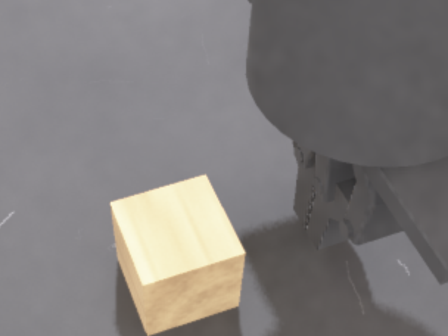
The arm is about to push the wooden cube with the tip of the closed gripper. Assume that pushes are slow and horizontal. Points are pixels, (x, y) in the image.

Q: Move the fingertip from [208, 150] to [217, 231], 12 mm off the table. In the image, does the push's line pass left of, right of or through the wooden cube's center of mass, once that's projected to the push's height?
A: Right of it

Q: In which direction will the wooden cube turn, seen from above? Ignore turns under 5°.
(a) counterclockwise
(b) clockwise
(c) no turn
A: b
